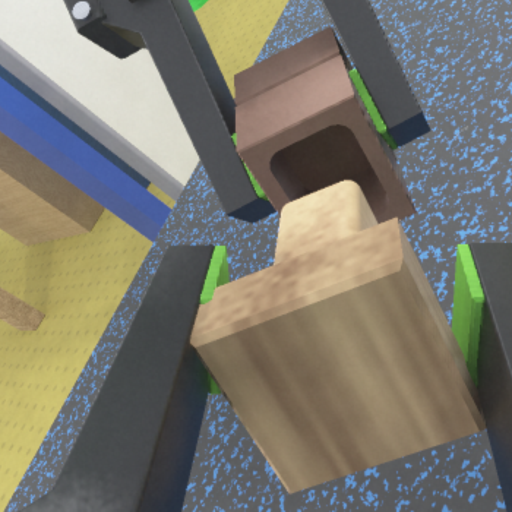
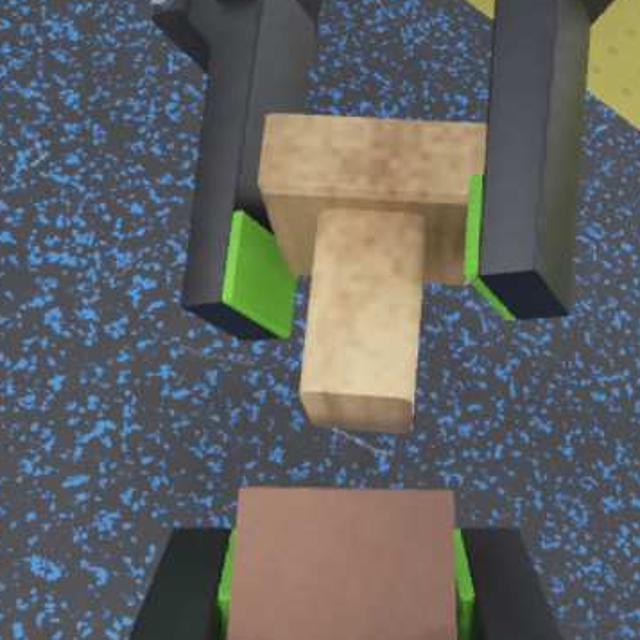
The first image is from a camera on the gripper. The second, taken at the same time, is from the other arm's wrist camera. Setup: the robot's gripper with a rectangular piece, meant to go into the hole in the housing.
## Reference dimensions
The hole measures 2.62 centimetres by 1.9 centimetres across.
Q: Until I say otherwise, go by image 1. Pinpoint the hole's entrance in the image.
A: (331, 184)
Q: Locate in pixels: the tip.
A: (340, 240)
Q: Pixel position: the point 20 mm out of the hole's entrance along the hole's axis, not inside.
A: (344, 242)
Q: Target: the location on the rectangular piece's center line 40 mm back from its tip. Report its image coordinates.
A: (341, 387)
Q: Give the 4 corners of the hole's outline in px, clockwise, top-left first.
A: (262, 158), (345, 118), (395, 208), (318, 244)
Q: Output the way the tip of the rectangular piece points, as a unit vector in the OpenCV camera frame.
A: [0.01, -0.40, 0.92]
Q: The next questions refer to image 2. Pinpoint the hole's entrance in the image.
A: (349, 524)
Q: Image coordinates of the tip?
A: (358, 413)
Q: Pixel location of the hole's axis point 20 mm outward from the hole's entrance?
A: (352, 396)
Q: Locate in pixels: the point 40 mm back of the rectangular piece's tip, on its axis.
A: (380, 173)
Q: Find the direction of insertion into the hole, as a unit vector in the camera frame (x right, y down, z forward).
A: [-0.03, 0.91, -0.41]
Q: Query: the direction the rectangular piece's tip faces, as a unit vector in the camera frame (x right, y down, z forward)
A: [-0.09, 0.97, -0.24]
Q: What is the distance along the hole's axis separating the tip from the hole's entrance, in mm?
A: 17.6 mm
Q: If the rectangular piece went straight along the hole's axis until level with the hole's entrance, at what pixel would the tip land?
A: (355, 527)
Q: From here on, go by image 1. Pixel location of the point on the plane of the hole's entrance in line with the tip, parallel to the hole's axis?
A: (329, 189)
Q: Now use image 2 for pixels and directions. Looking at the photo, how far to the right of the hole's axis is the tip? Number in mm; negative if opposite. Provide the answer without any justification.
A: 1.0
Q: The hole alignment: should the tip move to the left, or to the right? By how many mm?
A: Left, 1.0 mm
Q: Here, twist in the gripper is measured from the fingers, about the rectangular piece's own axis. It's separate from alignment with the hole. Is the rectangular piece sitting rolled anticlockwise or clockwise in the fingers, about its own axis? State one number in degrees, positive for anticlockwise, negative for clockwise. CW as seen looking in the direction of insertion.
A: 24
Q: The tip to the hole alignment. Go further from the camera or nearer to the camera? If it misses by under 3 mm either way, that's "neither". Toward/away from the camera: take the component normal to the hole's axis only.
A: neither
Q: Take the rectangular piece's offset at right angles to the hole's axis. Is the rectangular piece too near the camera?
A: No
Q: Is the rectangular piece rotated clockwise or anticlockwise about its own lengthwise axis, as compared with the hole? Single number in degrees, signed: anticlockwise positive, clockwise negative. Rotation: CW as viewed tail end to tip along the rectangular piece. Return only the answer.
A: -1
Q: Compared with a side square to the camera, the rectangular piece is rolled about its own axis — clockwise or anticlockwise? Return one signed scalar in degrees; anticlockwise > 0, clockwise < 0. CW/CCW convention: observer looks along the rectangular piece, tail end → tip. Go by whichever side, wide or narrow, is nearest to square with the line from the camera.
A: -4
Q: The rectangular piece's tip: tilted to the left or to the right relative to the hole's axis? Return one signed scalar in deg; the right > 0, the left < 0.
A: -4
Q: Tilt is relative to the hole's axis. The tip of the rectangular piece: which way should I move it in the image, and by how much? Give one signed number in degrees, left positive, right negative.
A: -4°
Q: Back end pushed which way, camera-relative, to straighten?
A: Away from the camera.
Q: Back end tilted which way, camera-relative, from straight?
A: Toward the camera.
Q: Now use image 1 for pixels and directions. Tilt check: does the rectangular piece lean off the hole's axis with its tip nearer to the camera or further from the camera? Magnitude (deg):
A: Further, 8°
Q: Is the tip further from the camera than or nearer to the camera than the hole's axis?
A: Further
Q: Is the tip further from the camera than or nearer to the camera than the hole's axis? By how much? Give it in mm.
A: Further, 1.3 mm
